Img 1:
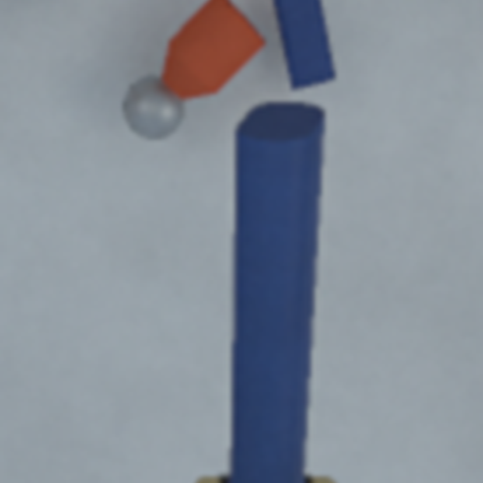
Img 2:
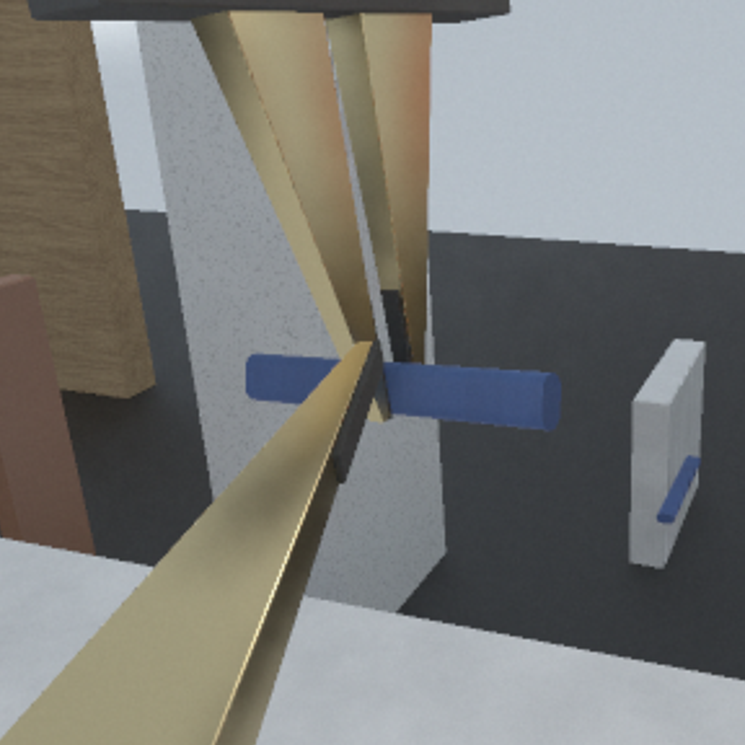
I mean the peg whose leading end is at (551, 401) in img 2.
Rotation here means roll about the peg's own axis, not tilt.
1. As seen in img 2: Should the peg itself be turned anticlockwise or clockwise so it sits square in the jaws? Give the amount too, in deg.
Anticlockwise, 15°
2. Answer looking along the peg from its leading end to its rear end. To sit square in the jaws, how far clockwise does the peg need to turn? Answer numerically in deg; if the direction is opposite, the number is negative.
-15
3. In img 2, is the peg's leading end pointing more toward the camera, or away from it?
Toward
